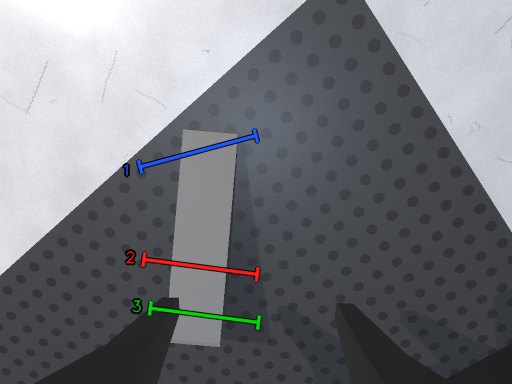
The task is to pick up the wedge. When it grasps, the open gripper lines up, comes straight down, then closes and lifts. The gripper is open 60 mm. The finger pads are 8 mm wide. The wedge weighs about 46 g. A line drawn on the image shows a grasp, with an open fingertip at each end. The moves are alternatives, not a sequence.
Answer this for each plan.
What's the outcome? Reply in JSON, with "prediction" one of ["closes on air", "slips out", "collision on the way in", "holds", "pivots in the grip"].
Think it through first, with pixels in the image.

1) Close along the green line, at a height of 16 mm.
Open fingertips: (150, 308) and (258, 322)
Way in: clear.
The fingers overlap it by 17 mm from their tips.
Width at the pads: 28 mm
Once gripped, the pads press on it head-on.
Weight: about 46 g
Center of mass: (203, 257), 33 mm horizontally from the middle of where it's gripped
The pads can hold that.
Answer: {"prediction": "holds"}

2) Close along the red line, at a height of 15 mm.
Open fingertips: (143, 259) and (257, 274)
Way in: clear.
The fingers overlap it by 9 mm from their tips.
Width at the pads: 27 mm
Once gripped, the pads press on it head-on.
Weight: about 46 g
Center of mass: (203, 257), 4 mm horizontally from the middle of where it's gripped
The pads can hold that.
Answer: {"prediction": "holds"}
